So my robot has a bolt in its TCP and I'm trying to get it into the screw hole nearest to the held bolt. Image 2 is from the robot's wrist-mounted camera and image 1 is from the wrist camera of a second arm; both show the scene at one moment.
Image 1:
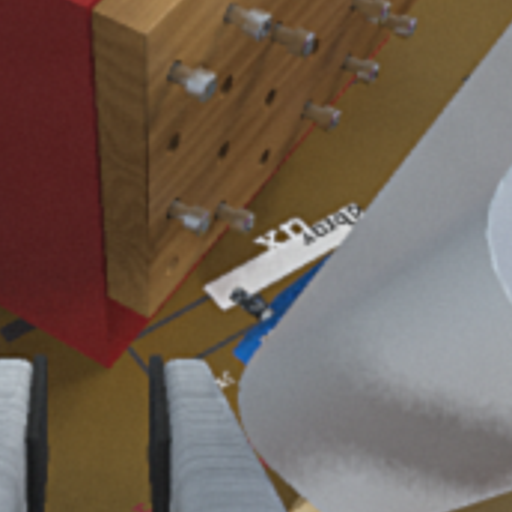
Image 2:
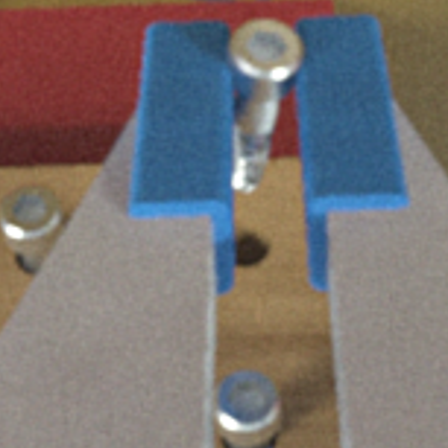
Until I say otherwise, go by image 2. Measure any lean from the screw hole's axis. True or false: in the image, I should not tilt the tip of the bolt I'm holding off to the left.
True

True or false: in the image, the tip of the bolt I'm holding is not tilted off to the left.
False

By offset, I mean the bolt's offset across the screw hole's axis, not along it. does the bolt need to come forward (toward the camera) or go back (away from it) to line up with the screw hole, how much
back, 2.5 mm
